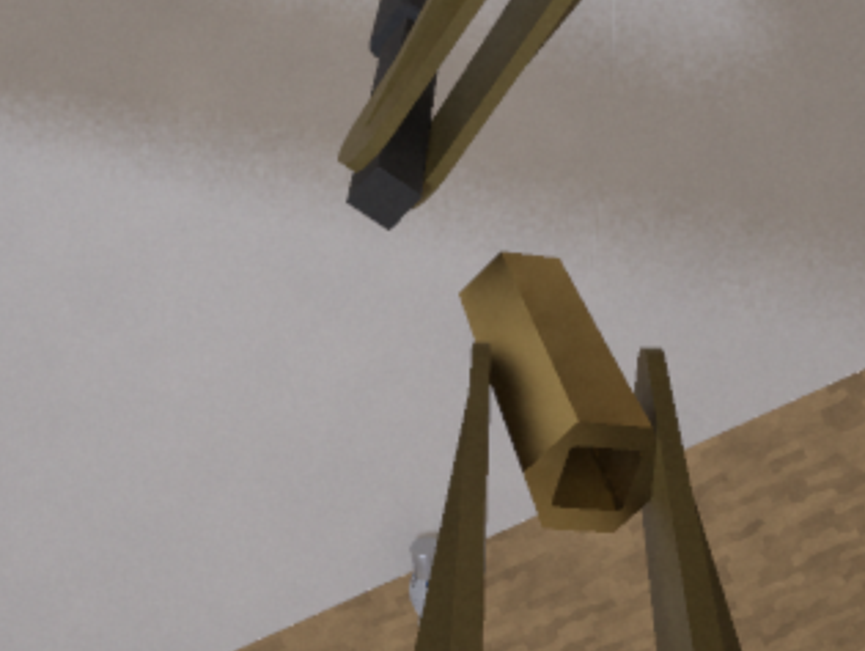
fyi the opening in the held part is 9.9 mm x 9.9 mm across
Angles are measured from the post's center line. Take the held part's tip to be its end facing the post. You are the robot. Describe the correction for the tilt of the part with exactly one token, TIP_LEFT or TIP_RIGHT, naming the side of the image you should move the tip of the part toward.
TIP_RIGHT

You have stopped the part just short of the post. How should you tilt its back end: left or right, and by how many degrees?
Left, 13°

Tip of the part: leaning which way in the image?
Left

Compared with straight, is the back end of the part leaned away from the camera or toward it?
Toward the camera

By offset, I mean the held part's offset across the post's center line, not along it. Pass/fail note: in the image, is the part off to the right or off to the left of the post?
Off to the right

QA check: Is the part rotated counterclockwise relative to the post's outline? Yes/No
Yes

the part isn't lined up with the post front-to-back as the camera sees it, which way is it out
back, away from the camera

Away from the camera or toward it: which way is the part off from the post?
away

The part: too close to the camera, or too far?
Too far
